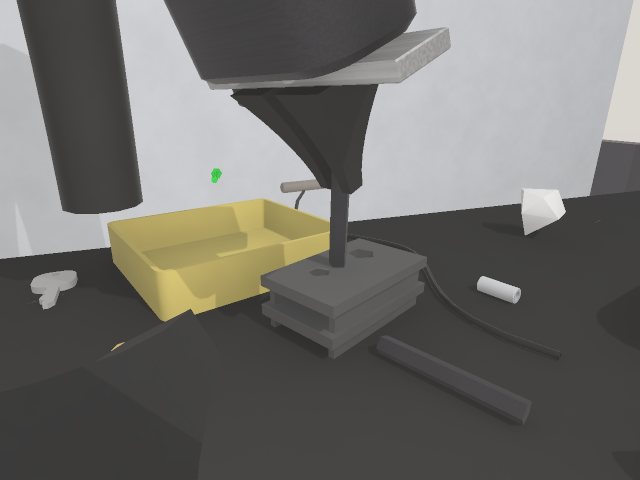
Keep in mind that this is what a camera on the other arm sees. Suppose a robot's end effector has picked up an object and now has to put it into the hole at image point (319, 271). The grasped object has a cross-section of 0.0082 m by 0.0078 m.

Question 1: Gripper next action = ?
Swing the object's rear end 8 degrees farther from the camera, pivoting on its tip. Twist it 7 degrees counterclockwise, as seen from its rear end. Shift the object 8.5 mm left and 8.4 mm closer to the camera. Then slide it straight in.

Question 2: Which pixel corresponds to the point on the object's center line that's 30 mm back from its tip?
(340, 204)

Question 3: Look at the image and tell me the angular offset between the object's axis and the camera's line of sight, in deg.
60 degrees

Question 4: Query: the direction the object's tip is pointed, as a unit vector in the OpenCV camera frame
[-0.01, 0.90, 0.44]

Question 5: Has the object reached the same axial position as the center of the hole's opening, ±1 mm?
Yes

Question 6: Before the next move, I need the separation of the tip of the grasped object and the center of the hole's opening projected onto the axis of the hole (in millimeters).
0.6 mm

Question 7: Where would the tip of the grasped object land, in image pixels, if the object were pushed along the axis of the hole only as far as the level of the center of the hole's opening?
(337, 265)

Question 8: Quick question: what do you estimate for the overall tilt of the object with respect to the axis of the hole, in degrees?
8 degrees
